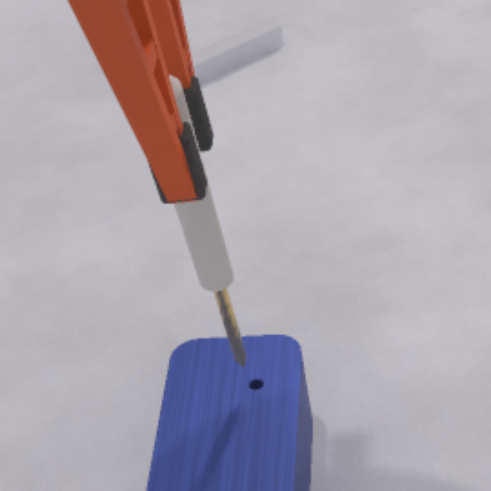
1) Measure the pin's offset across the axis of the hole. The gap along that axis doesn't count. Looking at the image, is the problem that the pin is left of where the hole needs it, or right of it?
It's left of it.
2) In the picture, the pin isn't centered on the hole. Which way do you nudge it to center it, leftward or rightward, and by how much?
Rightward, 2 mm
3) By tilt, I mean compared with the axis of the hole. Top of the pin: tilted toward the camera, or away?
Toward
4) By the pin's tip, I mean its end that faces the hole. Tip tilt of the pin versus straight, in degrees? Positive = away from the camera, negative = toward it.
+11°
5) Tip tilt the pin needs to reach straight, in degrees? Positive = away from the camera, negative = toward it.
-11°
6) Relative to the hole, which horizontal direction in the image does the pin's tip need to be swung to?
Left
